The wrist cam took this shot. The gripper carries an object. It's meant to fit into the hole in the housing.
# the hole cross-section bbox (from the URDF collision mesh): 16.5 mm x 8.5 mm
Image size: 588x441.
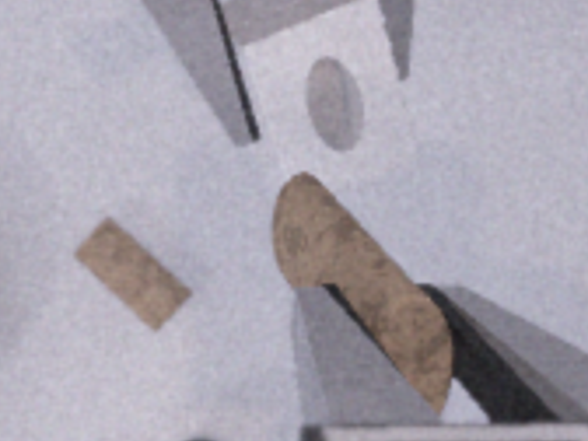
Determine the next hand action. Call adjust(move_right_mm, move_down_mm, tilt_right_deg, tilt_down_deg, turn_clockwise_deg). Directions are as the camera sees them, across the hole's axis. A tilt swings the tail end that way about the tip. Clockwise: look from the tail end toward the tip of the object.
adjust(14.9, -6.9, 3, 3, -16)
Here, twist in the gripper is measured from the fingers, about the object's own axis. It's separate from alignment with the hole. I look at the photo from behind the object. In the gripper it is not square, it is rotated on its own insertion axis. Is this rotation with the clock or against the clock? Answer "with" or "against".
against
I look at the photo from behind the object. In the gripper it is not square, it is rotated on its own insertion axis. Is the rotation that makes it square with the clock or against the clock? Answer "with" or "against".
with
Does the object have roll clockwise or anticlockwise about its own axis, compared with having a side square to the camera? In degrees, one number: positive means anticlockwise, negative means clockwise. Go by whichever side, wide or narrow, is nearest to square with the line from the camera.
-32
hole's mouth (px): (335, 105)
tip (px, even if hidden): (301, 229)
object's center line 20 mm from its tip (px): (360, 305)
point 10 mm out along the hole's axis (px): (363, 127)
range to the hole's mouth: 15.3 cm
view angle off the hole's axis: 30°
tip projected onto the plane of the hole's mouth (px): (235, 149)
